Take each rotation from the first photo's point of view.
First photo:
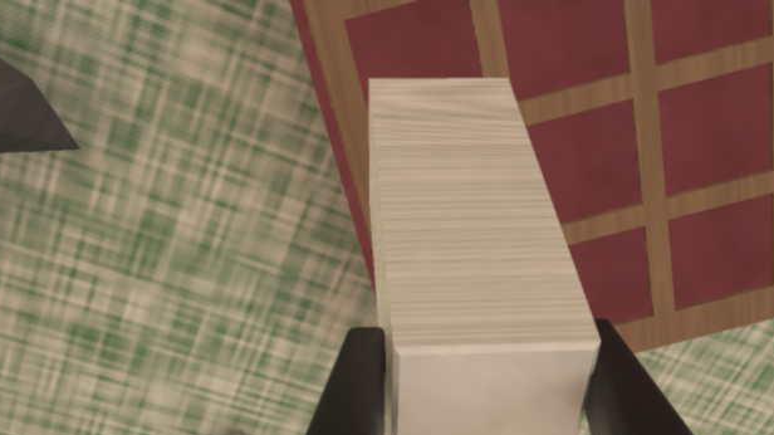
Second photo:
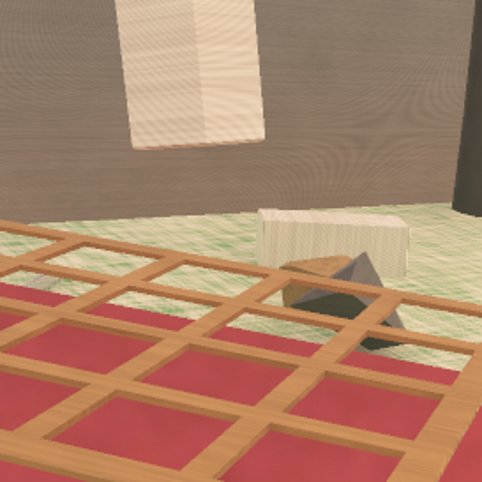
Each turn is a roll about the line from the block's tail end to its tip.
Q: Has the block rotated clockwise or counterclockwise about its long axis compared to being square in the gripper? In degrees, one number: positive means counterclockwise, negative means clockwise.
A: -3.9
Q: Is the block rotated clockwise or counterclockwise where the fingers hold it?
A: clockwise
